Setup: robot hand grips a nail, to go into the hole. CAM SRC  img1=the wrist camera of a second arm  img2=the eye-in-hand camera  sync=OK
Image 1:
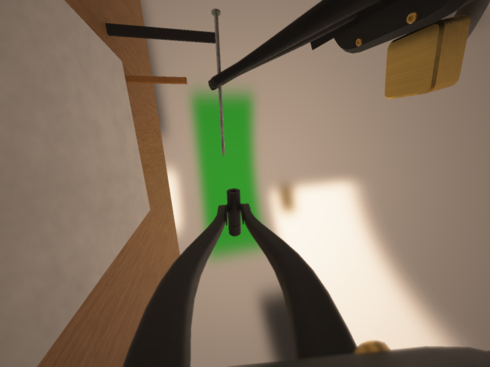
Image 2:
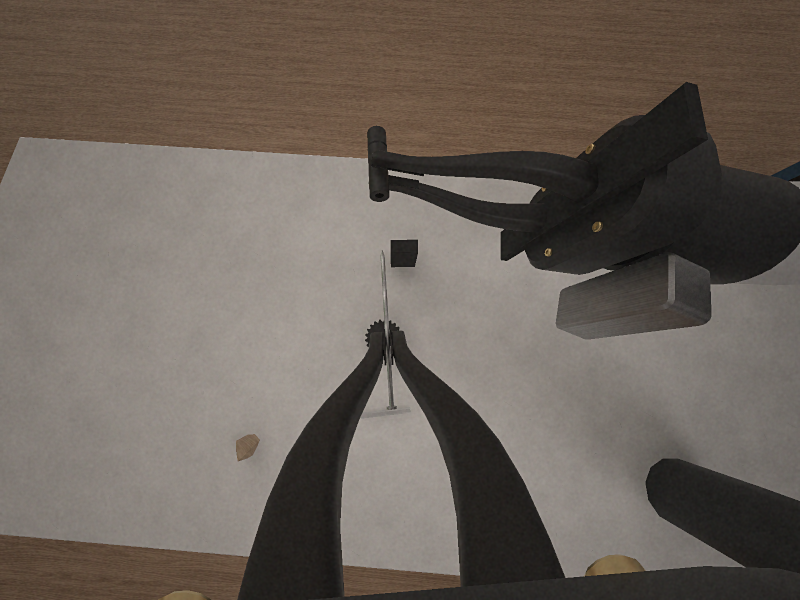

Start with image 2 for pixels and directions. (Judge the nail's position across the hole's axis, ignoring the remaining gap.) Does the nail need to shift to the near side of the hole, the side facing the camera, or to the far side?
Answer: near
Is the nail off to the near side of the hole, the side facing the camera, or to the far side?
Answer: far
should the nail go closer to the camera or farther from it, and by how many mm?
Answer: closer to the camera, 6.0 mm
